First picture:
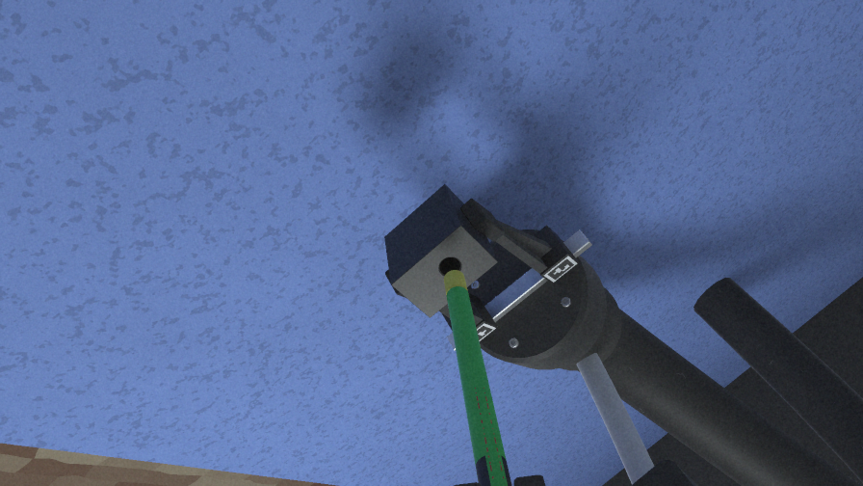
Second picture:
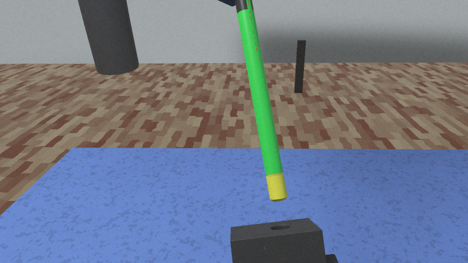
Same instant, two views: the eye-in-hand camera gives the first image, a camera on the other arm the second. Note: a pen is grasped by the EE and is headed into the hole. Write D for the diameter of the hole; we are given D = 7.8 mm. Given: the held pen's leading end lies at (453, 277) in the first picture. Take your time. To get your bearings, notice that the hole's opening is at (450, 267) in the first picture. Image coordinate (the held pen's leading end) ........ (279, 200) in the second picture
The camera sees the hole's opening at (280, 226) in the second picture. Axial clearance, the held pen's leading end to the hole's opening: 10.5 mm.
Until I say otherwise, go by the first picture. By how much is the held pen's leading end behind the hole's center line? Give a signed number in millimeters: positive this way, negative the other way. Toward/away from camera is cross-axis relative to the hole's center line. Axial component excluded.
-1.9
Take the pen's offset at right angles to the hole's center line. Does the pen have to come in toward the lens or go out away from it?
out
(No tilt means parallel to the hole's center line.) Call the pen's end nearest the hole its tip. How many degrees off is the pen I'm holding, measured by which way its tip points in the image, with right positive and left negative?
3°
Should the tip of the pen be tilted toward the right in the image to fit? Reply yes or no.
no
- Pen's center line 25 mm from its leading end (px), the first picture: (462, 320)
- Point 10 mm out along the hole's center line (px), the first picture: (454, 281)
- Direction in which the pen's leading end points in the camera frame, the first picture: [-0.09, -0.48, 0.87]
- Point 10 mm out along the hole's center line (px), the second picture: (277, 202)
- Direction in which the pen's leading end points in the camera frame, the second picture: [0.17, 0.98, -0.09]
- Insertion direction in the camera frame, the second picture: [0.11, 0.99, -0.07]
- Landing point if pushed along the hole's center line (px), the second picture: (282, 225)
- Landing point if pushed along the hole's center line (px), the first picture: (449, 262)
